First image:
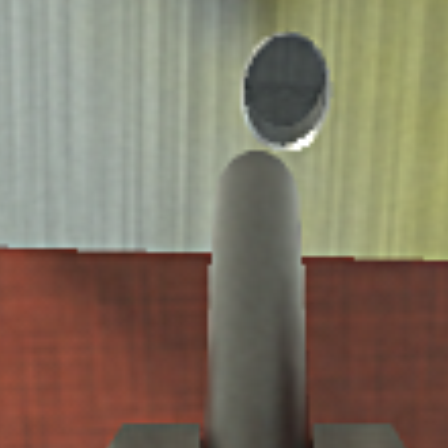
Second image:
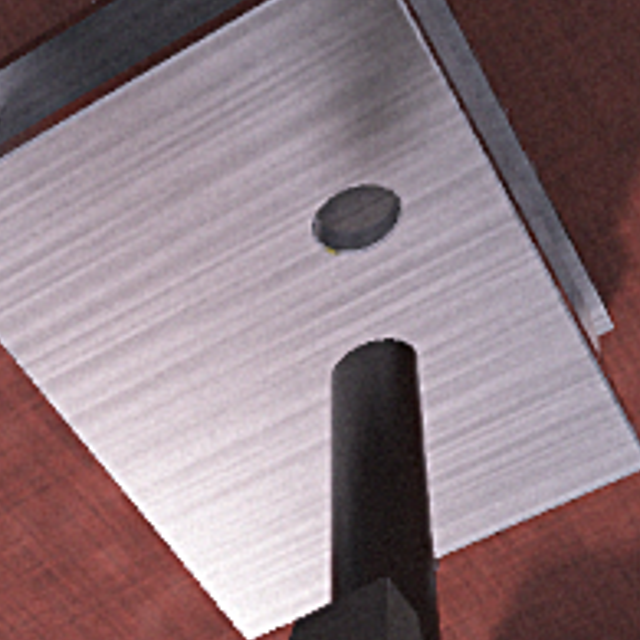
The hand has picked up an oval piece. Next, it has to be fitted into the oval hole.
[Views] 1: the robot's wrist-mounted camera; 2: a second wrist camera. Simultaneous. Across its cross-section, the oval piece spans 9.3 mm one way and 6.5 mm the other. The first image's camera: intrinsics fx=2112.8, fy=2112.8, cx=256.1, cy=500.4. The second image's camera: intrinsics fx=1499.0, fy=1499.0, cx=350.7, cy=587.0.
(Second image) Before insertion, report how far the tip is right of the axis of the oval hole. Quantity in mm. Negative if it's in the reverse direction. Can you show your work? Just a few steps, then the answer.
Tip at [373, 371], oval hole at [357, 220]
Gap along the axis ≈ 27.0 mm
Pushed straight in, it lands at [369, 240]
Its miss has a component of 11.5 px right
Scale that way ≈ 9.0 px/mm
Offset = 11.5 / 9.0 = 1.3 mm
Final answer: 1.3
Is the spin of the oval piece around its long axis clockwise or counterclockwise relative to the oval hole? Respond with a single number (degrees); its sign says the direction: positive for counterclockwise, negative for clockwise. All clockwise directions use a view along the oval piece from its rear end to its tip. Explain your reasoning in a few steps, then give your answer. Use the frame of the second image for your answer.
Across its tip, its midline runs from [334, 392] to [414, 349]
Matched to the oval hole, that would run from [333, 390] to [415, 351]
So it's rolled about 2° counterclockwise
Final answer: 2
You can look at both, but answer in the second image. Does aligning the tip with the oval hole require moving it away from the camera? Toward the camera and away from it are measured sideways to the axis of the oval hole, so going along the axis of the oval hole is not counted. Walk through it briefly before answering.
The second image: tip at [373, 371], oval hole at [357, 220]
The first image: tip at [256, 208], oval hole at [285, 92]
Let g be the gap along the axis, d the offset away from the second image's camera, and s the offset to the right in the second image
s ≈ 1.3 mm
In the second image it looks 14.4 mm out along the axis: 0.45 g + 0.89 d - 0.01 s = 14.4
In the first image it looks 8.4 mm out along the axis: 0.33 g - 0.53 d + 0.78 s = 8.4
Solving: g = 26.7 mm, d = 2.7 mm
Final answer: no
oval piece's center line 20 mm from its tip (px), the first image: [256, 320]
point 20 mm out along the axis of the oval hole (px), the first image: [291, 176]
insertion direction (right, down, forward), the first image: [-0.01, -0.50, 0.87]
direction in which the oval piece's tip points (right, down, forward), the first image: [0.00, -0.50, 0.87]
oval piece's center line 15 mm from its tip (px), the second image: [377, 462]
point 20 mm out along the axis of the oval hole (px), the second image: [359, 312]
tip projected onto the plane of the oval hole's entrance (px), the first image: [252, 90]
